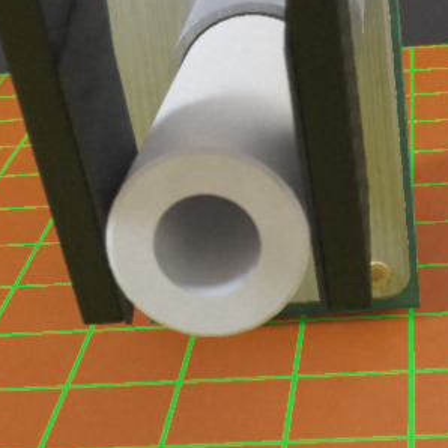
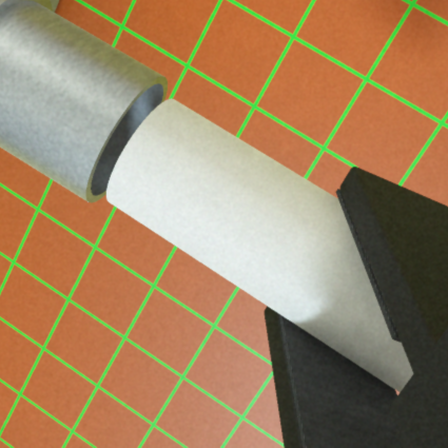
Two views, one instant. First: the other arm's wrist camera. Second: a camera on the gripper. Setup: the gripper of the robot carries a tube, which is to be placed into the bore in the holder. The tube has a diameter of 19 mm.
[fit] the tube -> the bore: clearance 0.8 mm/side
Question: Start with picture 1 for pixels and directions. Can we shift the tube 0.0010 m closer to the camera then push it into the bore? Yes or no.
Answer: No. That move goes the wrong way. Swing the tube's tail end 3 deg farther from the camera, pivoting on its tip. Move the tube 0.0010 m farther from the camera. Then push it straight in.
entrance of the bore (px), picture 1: (256, 87)
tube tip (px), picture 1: (254, 88)
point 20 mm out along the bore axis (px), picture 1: (242, 144)
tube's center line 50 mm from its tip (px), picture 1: (208, 238)
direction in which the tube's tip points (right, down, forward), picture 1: [0.06, -0.23, 0.97]
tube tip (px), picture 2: (142, 151)
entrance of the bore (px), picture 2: (128, 140)
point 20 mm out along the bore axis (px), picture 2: (236, 205)
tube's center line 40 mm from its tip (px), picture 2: (367, 292)
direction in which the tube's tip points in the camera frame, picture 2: [-0.83, -0.51, 0.21]
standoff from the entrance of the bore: 0.0031 m
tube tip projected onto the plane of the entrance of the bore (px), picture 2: (126, 141)
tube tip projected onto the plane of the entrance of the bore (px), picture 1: (256, 80)

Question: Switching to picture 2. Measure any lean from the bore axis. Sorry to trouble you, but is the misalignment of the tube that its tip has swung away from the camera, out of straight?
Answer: Yes

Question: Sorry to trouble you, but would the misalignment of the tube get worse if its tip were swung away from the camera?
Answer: Yes
